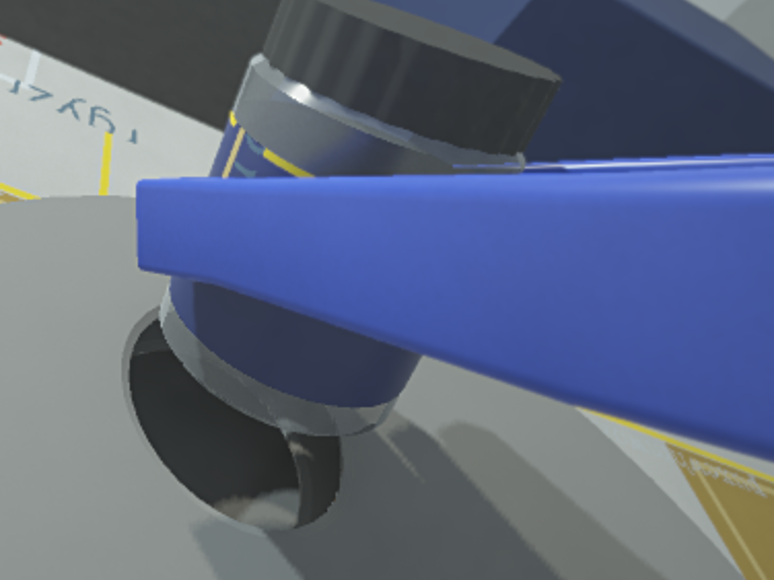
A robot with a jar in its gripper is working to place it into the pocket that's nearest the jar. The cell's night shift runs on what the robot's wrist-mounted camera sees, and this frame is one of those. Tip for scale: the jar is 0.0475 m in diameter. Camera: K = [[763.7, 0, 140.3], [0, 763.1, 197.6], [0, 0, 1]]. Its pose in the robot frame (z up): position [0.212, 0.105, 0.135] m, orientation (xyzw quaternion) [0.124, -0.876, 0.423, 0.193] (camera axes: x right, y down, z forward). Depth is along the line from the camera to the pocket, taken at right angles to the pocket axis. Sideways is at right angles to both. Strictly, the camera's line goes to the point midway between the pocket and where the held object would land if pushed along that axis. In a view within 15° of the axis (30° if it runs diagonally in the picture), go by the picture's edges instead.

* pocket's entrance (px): (241, 405)
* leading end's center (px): (271, 355)
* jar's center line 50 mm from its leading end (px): (377, 122)
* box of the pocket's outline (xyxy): [131, 306, 345, 527]
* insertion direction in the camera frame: [-0.44, 0.69, 0.57]
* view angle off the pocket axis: 48°
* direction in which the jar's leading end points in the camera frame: [-0.29, 0.87, 0.39]
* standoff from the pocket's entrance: 10.9 mm
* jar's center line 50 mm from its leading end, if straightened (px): (442, 173)
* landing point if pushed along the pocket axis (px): (243, 386)

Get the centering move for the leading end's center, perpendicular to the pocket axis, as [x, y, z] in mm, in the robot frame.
[0.6, 4.9, 0.0]

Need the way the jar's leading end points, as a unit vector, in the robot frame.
[-0.16, 0.24, -0.96]

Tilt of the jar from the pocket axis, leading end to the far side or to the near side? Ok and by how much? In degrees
near side, 6°

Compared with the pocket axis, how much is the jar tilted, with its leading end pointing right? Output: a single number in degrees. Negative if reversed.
16

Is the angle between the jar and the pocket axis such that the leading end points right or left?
right

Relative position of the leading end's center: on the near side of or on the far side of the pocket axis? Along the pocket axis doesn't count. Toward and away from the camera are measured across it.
far side
